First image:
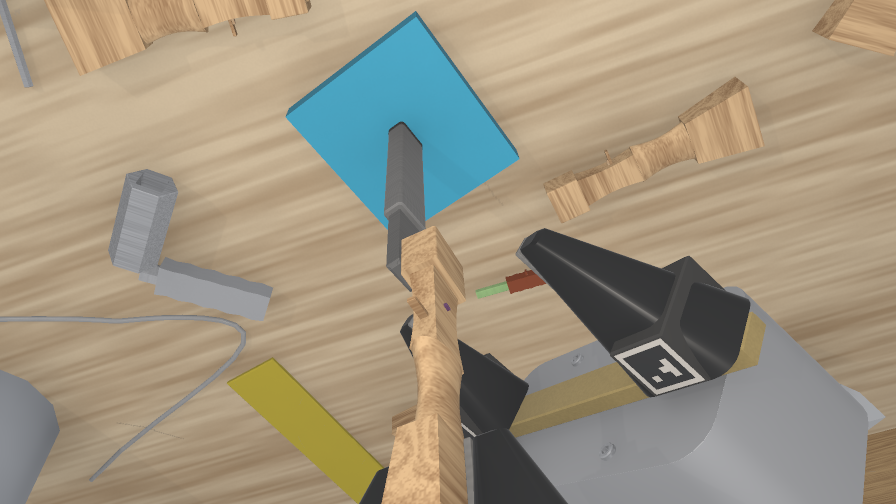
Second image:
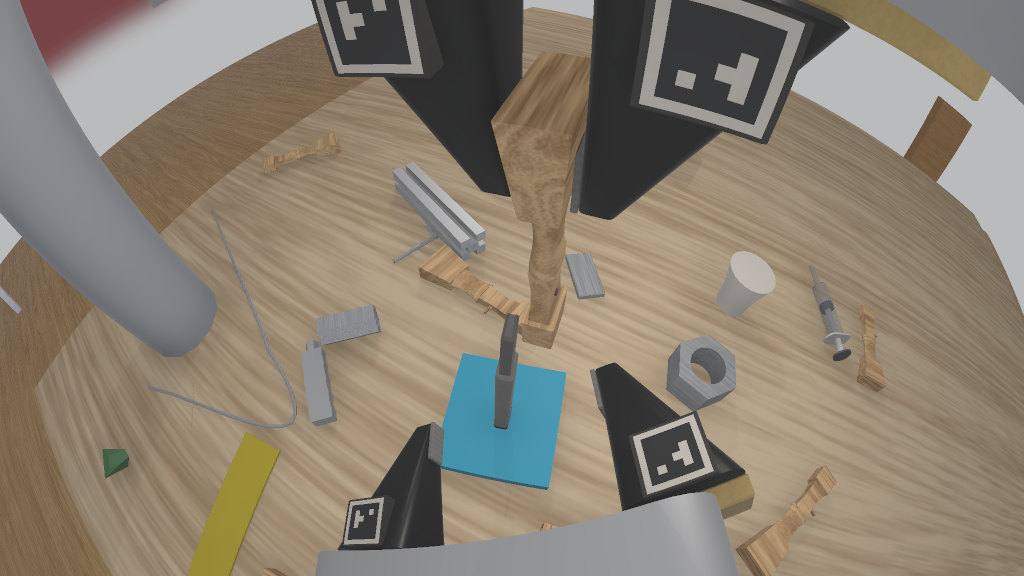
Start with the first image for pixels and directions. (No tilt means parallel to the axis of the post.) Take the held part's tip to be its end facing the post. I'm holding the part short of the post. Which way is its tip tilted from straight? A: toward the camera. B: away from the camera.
A
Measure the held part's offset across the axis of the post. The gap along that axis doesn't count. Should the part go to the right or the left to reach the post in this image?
The left
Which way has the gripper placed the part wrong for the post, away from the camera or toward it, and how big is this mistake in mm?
Toward the camera, 8 mm.
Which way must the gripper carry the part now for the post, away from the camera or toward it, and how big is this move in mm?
Away from the camera, 8 mm.
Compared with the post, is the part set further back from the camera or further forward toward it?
Further forward
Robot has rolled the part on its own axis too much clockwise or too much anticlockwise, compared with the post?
clockwise
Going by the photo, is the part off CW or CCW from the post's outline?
It's off 8° CW.
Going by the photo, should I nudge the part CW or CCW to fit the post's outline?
Nudge it 8° CCW.
